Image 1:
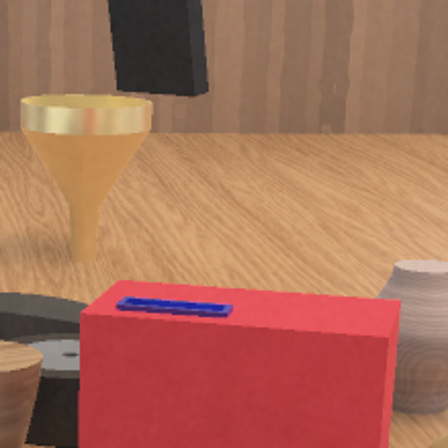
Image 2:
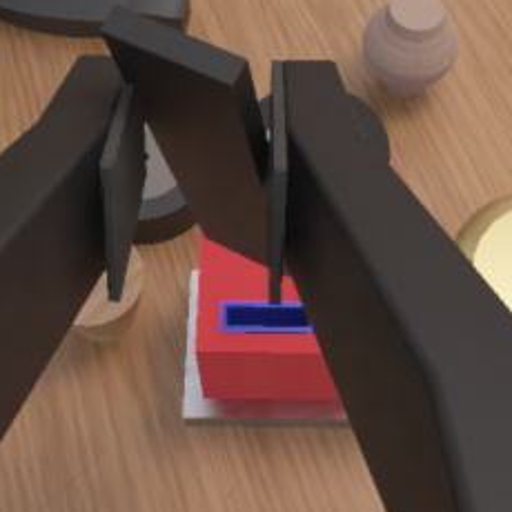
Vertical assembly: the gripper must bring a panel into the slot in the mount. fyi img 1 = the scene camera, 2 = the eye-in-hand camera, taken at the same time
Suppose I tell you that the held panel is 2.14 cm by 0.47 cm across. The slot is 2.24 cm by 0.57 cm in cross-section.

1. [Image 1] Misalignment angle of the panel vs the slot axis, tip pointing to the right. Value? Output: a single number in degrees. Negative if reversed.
7
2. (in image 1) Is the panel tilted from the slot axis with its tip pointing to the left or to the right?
Right
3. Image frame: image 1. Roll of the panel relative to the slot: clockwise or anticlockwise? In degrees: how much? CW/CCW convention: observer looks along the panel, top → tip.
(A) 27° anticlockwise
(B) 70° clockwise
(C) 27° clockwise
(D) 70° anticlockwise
C
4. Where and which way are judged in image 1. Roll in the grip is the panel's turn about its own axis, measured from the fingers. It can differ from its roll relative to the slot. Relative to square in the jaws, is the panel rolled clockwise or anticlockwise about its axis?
Clockwise
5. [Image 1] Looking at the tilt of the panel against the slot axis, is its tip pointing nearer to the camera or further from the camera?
Further
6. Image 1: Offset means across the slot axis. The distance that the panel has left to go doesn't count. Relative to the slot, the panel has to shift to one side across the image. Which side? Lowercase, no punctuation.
right
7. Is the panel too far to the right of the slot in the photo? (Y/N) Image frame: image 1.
N
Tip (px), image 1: (162,91)
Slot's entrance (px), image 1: (174,304)
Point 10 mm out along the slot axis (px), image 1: (176,260)
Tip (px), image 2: (250,249)
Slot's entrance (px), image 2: (267,316)
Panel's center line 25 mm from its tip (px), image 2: (236,213)
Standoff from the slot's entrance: 46.3 mm
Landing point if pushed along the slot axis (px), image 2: (252,323)
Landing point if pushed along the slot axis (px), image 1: (155,305)
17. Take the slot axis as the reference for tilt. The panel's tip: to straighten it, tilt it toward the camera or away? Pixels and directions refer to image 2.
Toward, by 8°.
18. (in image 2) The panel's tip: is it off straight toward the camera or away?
Away, by 8°.
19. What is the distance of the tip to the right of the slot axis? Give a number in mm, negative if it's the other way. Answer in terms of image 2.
-4.0
